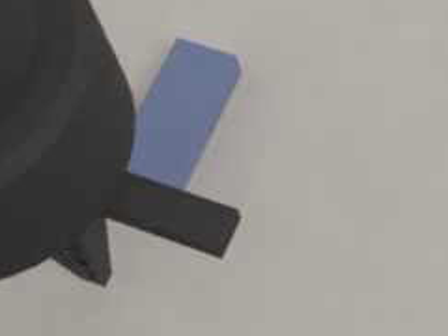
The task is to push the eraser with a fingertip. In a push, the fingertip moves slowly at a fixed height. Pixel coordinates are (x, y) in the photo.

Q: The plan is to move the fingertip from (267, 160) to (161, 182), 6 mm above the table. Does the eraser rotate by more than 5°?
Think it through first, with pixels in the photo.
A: In the photo, it goes mostly left.
The center of mass is at (174, 123).
The push's line passes below the center of mass.
Pushing left, below the center of mass, turns it clockwise.
Answer: Yes
